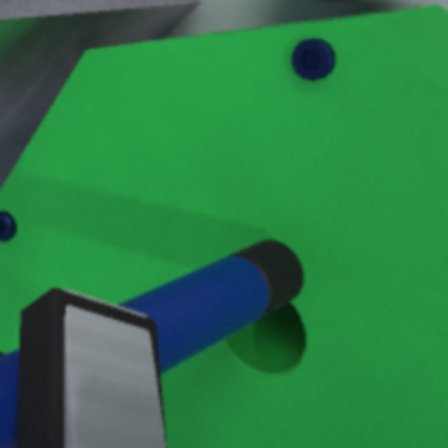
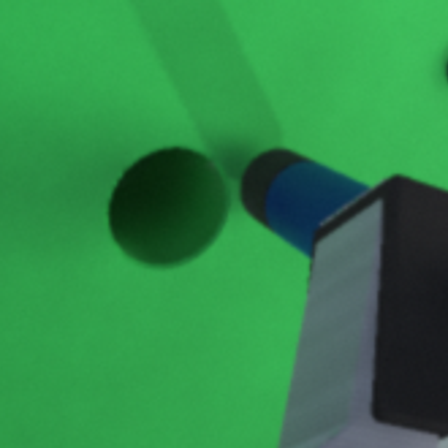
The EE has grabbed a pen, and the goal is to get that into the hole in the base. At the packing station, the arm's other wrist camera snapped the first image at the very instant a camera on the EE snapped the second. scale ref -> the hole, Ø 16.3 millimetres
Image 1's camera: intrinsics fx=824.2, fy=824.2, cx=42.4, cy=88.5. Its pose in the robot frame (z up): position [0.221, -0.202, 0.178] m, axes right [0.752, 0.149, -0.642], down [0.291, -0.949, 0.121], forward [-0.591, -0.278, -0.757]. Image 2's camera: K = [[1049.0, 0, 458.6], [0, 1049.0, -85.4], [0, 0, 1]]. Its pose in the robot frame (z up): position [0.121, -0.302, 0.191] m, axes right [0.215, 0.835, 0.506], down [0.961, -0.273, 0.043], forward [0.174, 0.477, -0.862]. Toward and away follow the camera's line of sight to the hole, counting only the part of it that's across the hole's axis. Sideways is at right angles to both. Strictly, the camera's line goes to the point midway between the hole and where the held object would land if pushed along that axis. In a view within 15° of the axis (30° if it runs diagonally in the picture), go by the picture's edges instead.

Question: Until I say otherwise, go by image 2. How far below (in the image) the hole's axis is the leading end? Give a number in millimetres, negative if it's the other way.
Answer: -1.8
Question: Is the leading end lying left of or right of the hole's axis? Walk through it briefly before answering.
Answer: Leading end at (274, 184), hole at (169, 206)
Gap along the axis ≈ 3.5 mm
Pushed straight in, it lands at (265, 178)
Its miss has a component of 97.3 px right
Scale that way ≈ 7.04 px/mm
Offset = 97.3 / 7.04 = 13.8 mm
Final answer: right
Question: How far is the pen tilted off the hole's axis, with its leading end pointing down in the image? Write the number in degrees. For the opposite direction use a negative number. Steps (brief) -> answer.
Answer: Leading end at (274, 184)
20 mm back along its center line: (326, 214)
If it were straight, that would be at (331, 227)
The difference has a component of 13.1 px up in the image
At about 7.9 px/mm, that's 13.1 / 7.9 = 1.7 mm
Its tail end leans asin(1.7 / 20) = 5° that way, so its leading end points down in the image
Final answer: 5
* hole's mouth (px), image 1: (259, 329)
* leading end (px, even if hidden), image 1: (277, 269)
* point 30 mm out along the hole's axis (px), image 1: (170, 397)
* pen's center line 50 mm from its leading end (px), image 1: (75, 371)
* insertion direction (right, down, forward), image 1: [0.64, -0.12, 0.76]
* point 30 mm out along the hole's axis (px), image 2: (241, 282)
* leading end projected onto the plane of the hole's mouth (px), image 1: (286, 263)
